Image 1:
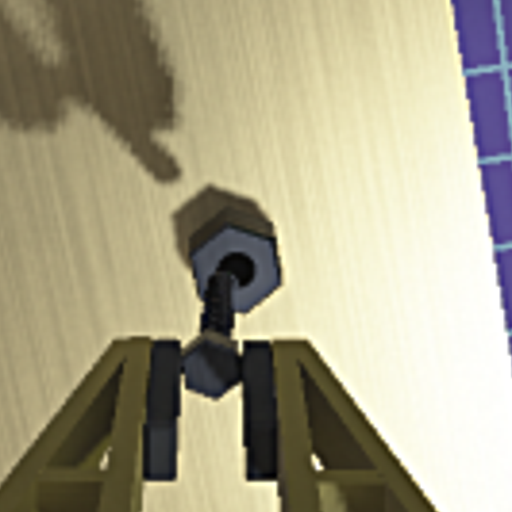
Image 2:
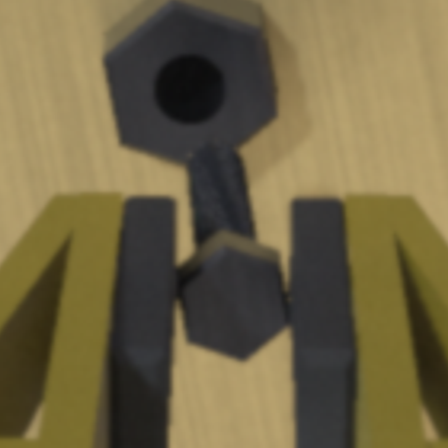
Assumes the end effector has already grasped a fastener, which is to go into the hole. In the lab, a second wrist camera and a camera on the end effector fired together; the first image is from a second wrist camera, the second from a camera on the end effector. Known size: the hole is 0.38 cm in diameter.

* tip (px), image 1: (222, 285)
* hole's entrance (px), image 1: (236, 270)
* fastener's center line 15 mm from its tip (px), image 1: (213, 350)
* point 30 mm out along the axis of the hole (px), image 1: (241, 402)
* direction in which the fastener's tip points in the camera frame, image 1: [0.04, -0.21, 0.98]
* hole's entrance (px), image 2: (189, 89)
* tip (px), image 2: (215, 167)
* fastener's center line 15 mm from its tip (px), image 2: (229, 272)
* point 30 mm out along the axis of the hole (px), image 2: (177, 291)
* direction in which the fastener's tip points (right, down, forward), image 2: [-0.06, -0.14, 0.99]
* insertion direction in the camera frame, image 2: [-0.01, -0.14, 0.99]
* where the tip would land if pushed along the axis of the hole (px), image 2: (216, 118)
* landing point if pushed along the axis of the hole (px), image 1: (221, 255)

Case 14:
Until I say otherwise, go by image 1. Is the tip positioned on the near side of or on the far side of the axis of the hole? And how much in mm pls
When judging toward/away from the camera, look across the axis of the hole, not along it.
near side, 2 mm

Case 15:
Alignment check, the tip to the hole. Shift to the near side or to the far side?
far side

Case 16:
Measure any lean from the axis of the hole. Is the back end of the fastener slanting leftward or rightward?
It slants leftward.

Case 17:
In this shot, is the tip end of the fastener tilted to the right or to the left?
It's tilted to the right.

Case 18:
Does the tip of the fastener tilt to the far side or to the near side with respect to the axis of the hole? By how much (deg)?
0 degrees

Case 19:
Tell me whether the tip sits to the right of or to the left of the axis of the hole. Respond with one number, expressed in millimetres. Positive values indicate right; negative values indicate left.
-1

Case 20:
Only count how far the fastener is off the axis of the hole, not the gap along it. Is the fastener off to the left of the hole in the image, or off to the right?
It's off to the left.

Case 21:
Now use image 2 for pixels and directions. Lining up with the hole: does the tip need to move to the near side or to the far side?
near side

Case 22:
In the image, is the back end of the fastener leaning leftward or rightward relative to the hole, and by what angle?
Rightward, 3°

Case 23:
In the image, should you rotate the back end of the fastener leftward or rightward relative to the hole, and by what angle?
Leftward, 3°
